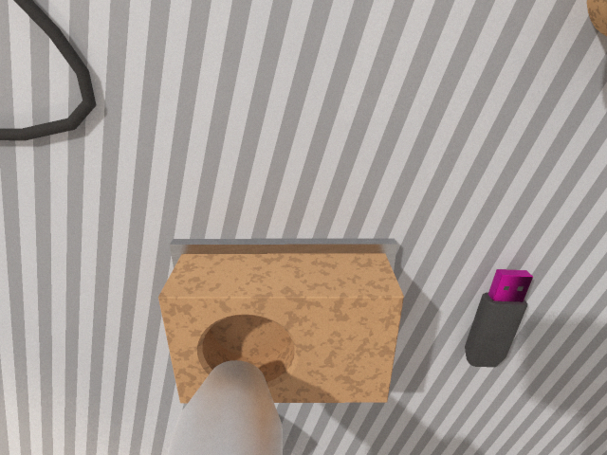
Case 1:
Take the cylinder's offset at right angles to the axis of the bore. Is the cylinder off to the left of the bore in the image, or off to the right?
It's off to the left.

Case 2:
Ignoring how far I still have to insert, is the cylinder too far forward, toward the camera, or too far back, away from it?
It's too far back.

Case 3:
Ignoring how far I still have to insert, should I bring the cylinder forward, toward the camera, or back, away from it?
I should bring it forward.

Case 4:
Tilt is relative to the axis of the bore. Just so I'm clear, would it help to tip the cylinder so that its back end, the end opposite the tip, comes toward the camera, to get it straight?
No
